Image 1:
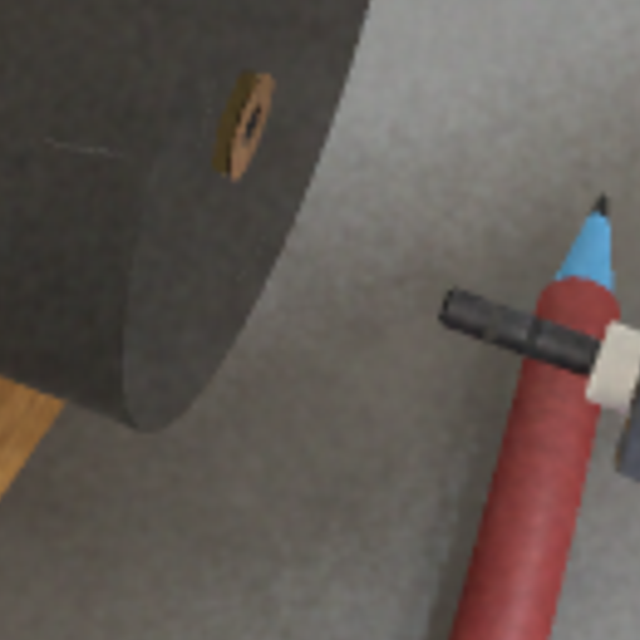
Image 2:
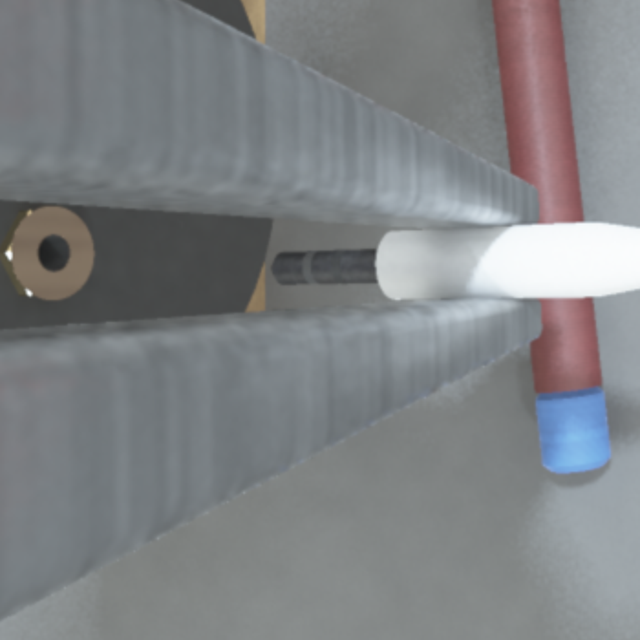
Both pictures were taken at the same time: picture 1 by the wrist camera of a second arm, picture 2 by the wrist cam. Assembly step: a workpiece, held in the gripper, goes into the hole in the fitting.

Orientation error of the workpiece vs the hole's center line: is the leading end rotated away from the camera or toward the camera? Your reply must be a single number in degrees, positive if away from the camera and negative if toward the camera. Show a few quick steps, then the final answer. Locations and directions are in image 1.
If it were straight, the workpiece would be seen about 84° from end-on
It's seen about 85° from end-on
Its rear end leans 85 - 84 = 1° away from the camera, so its leading end points toward the camera
Answer: -1

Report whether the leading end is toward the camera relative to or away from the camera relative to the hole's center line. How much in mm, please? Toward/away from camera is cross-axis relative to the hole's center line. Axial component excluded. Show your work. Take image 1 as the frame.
Image 1: leading end at (443, 305), hole at (251, 126)
Image 2: leading end at (279, 268), hole at (54, 253)
Let g be the gap along the axis, d the offset away from image 1's camera, and s the offset downward in image 1
s ≈ 8.8 mm
In image 1 it looks 20.5 mm out along the axis: 0.98 g + 0.21 d = 20.5
In image 2 it looks 1.9 mm across the axis (down is positive): -0.78 d + 0.63 s = 1.9
Solving: g = 19.9 mm, d = 4.7 mm
Answer: Away, 4.7 mm

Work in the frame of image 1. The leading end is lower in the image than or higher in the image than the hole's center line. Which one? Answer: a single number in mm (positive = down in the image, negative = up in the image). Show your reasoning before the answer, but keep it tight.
Leading end at (443, 305), hole at (251, 126)
Gap along the axis ≈ 20.0 mm
Pushed straight in, it lands at (228, 226)
Its miss has a component of 102.4 px down in the image
Scale that way ≈ 11.65 px/mm
Offset = 102.4 / 11.65 = 8.8 mm
Answer: 8.8

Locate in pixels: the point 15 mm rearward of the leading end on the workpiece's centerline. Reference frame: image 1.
(608, 364)

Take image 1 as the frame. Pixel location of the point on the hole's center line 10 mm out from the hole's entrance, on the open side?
(361, 164)

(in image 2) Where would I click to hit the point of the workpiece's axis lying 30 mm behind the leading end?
(541, 261)

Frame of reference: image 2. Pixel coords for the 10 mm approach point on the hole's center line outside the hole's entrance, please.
(130, 252)

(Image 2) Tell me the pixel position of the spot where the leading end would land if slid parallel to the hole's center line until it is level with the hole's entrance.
(130, 269)
